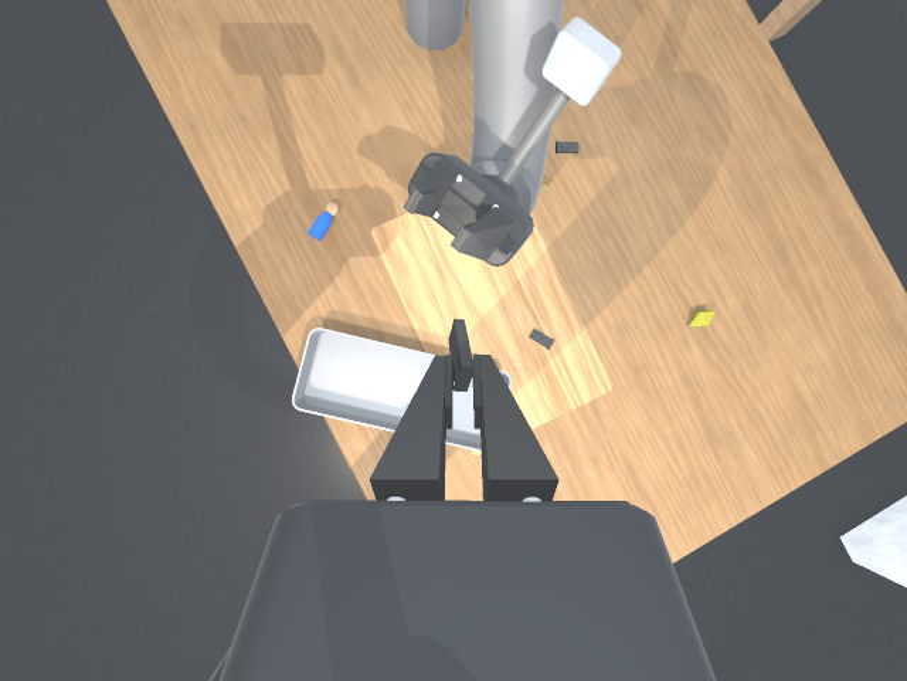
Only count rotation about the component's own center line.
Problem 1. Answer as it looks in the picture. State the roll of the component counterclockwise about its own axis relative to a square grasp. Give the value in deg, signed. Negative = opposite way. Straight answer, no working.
-13

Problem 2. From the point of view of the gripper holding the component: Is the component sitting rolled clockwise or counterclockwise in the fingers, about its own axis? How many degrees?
13° clockwise

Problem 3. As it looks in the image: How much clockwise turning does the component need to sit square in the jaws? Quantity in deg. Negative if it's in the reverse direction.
-13

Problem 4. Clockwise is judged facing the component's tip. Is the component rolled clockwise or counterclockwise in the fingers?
counterclockwise

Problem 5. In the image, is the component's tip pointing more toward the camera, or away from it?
away
